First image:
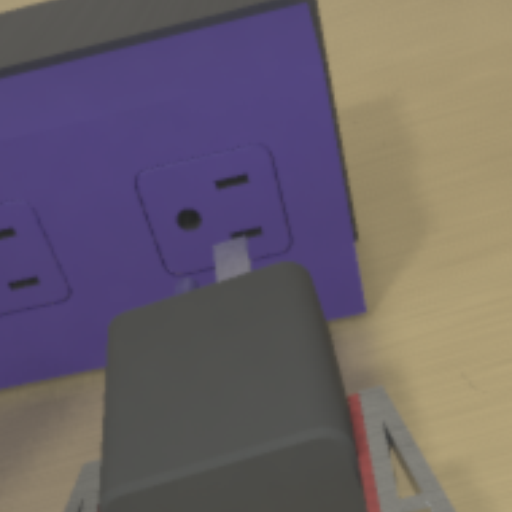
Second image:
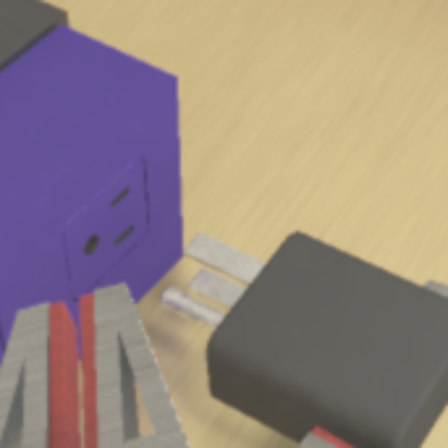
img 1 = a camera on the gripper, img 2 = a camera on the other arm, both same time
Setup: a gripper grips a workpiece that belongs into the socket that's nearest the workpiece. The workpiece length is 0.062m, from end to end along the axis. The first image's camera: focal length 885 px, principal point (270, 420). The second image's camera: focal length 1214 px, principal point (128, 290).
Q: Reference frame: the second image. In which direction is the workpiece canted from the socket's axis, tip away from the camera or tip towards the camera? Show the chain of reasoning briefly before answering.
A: Tip at (180, 277)
50 mm back along its center line: (383, 376)
If it were straight, that would be at (377, 384)
The difference has a component of 1.8 px away from the camera
At about 1.22 px/mm, that's 1.8 / 1.22 = 1.5 mm
Its back end leans asin(1.5 / 50) = 2° that way, so its tip points towards the camera
=> Towards
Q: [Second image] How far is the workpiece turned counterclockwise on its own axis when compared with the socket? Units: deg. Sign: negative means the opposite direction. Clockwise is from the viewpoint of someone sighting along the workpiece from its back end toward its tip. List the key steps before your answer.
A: Across its tip, its midline runs from (159, 302) to (200, 252)
Matched to the socket, that would run from (159, 300) to (200, 254)
So it's rolled about 5° counterclockwise
=> 5
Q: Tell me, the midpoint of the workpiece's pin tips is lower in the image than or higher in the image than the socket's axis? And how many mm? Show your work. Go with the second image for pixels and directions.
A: Tip at (180, 277), socket at (108, 229)
Gap along the axis ≈ 21.0 mm
Pushed straight in, it lands at (106, 237)
Its miss has a component of 7.0 px down in the image
Scale that way ≈ 4.38 px/mm
Offset = 7.0 / 4.38 = 1.6 mm
=> 1.6 mm lower
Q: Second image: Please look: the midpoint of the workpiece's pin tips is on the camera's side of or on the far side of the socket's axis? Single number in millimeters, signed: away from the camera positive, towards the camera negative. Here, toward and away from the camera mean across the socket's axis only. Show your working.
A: The second image: tip at (180, 277), socket at (108, 229)
The first image: tip at (215, 277), socket at (215, 213)
Let g be the gap along the axis, d the offset away from the second image's camera, and s the offset downward in the second image
s ≈ 1.6 mm
In the second image it looks 19.0 mm out along the axis: 0.88 g + 0.48 d = 19.0
In the first image it looks -0.2 mm across the axis (right is positive): 0.75 d - 0.66 s = -0.2
Solving: g = 21.0 mm, d = 1.1 mm
=> 1.1
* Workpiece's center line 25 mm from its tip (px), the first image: (223, 356)
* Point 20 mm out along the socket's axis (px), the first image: (216, 266)
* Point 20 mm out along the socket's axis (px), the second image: (178, 267)
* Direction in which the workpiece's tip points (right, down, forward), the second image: [-0.81, -0.41, 0.42]
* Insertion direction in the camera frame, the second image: [-0.78, -0.44, 0.44]
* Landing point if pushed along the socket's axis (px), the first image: (215, 222)
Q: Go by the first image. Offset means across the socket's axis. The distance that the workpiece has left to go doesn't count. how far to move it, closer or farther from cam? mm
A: closer, 2.0 mm
